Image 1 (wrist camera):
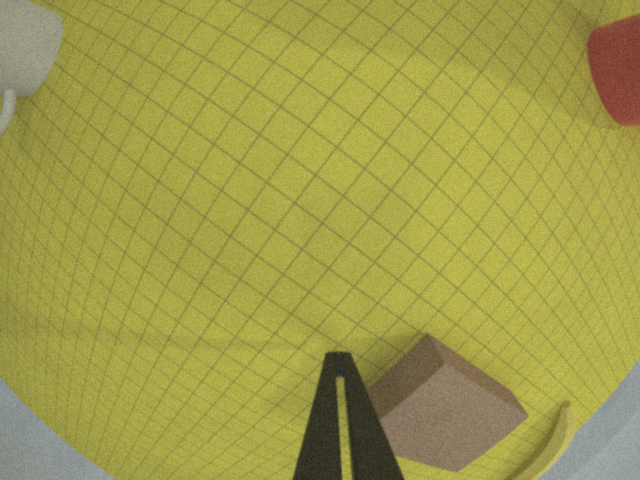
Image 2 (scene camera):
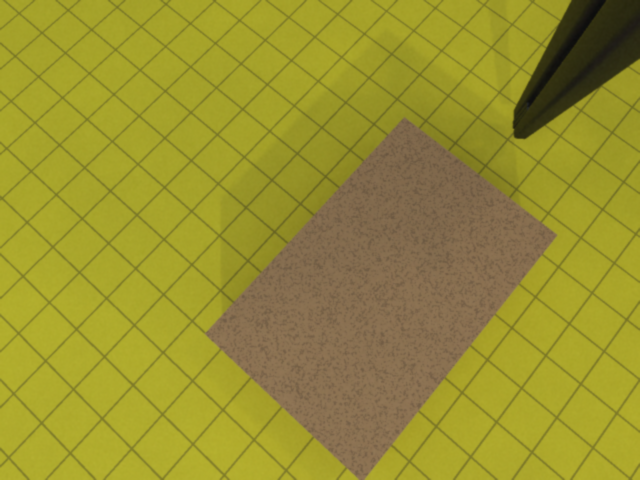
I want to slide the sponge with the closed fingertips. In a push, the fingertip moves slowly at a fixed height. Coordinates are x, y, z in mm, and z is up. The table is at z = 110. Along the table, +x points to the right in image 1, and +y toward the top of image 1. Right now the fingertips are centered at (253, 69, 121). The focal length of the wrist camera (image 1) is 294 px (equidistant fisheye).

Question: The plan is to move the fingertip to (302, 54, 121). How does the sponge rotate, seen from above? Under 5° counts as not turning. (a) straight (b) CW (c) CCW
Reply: b
